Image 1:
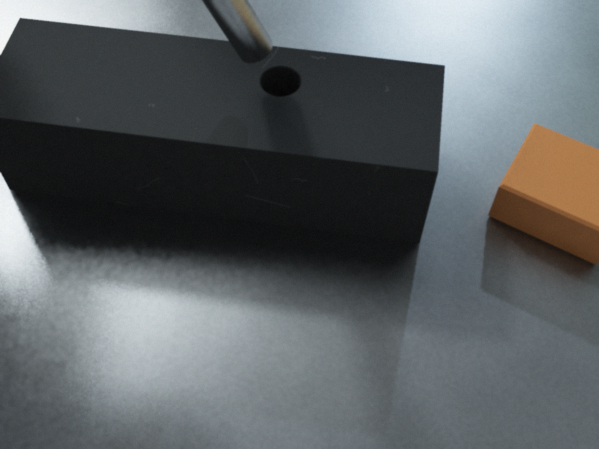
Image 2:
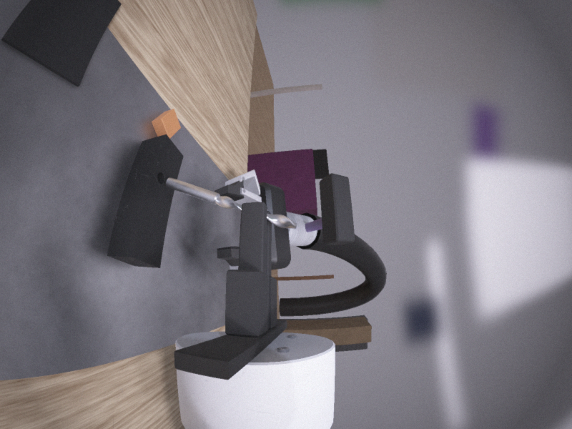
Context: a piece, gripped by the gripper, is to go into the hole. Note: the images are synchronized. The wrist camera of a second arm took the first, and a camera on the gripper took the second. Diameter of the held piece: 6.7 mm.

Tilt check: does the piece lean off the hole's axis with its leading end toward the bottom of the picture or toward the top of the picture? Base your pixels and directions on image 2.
Up

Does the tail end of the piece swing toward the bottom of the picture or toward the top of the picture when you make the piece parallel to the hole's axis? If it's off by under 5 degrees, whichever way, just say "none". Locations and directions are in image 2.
Up
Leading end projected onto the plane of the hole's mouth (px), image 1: (258, 79)
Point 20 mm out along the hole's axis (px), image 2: (185, 173)

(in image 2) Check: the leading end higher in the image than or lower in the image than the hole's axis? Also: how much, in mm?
3.6 mm lower

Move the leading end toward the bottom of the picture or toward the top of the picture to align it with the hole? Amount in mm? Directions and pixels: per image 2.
3.6 mm up
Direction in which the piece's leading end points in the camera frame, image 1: [0.36, 0.45, 0.82]
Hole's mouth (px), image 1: (280, 81)
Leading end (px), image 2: (168, 182)
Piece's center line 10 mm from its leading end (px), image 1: (234, 14)
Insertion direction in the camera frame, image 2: [-0.99, 0.06, 0.13]
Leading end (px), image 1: (257, 51)

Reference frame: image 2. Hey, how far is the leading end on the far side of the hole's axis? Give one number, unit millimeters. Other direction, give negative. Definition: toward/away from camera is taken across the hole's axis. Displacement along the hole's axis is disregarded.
-2.3
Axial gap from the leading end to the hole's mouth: 7.4 mm

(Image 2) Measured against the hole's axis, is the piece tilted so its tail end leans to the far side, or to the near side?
Near side
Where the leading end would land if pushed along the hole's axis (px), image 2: (159, 183)
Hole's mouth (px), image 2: (161, 177)
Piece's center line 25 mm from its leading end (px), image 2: (199, 192)

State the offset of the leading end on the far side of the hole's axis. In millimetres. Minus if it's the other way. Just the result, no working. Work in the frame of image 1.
+0.6

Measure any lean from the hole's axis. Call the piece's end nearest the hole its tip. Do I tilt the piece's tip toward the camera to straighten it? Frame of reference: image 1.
Yes.

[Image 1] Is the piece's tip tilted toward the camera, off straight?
No.
